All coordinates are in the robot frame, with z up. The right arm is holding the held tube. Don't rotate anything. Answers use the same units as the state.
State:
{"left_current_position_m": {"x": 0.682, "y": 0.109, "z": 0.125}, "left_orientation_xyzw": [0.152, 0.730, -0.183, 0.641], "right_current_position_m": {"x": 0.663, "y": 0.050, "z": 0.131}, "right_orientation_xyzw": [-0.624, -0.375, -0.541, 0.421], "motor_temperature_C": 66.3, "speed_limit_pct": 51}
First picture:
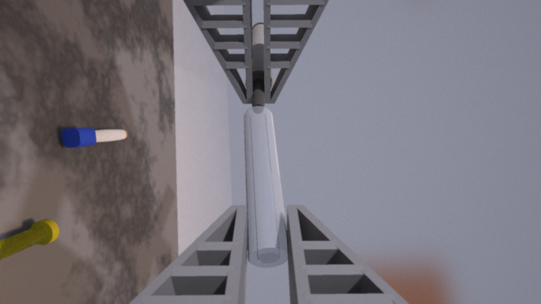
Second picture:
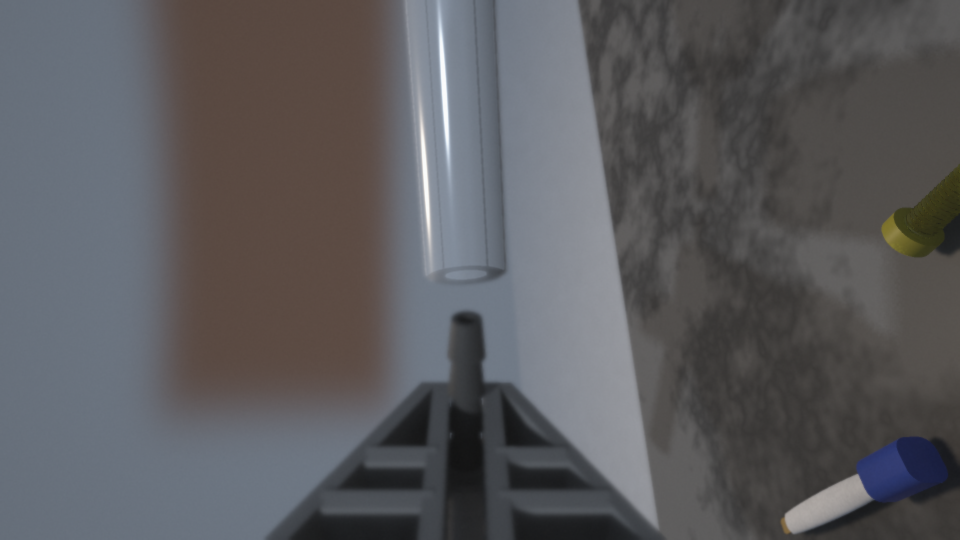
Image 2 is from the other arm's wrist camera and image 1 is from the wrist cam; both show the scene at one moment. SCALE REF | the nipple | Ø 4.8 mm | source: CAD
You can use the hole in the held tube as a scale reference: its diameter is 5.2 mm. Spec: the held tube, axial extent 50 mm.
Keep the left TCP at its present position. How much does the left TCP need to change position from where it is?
{"x": 0.000, "y": 0.000, "z": 0.000}
